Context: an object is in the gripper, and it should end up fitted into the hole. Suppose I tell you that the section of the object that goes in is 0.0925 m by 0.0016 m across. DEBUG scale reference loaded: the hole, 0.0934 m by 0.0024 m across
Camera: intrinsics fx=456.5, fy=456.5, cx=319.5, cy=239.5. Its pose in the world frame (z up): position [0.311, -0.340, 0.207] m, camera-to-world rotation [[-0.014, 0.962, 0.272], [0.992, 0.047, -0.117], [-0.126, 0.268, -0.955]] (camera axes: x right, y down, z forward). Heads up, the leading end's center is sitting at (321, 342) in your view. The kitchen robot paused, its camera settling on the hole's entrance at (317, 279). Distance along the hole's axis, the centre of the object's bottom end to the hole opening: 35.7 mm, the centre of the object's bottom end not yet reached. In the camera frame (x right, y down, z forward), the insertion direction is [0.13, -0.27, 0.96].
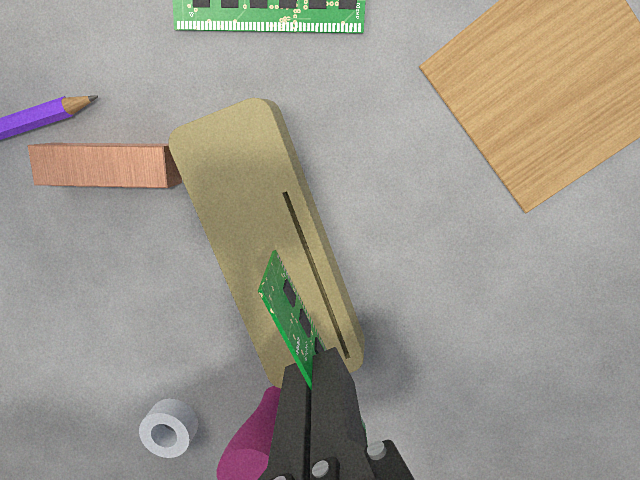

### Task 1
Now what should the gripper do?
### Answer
Tilt the object's tail end 6° left, pivoting on its leading end. Turn it 5° clockwise, as seen from its tail end. Shift the object 10.3 mm left and 13.5 mm to the near side. Then slide it straight in.
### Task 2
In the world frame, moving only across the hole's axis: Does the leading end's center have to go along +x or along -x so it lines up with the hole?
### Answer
-x
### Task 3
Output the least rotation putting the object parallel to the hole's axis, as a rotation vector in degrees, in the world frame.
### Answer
[7, 0, 0]
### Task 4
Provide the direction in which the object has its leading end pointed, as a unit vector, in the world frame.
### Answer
[0.00, -0.12, -0.99]
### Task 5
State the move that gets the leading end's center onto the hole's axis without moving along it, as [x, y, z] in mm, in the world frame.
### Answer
[-15.7, -6.5, 0.0]
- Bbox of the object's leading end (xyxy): [274, 254, 363, 420]
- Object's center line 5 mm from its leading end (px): (321, 347)
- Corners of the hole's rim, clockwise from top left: (283, 196), (288, 194), (349, 355), (345, 356)
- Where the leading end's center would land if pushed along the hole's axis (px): (329, 308)
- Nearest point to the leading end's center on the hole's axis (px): (306, 308)
